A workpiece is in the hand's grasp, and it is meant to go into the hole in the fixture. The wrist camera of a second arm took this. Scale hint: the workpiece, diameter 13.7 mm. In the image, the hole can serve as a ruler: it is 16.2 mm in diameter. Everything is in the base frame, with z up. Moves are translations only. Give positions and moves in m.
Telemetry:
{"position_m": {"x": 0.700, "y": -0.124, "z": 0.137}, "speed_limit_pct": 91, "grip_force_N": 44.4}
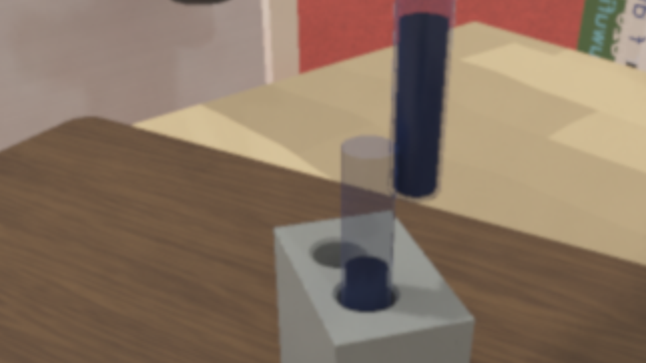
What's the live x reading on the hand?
0.700 m

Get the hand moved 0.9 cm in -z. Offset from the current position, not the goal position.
{"x": 0.000, "y": 0.000, "z": -0.009}
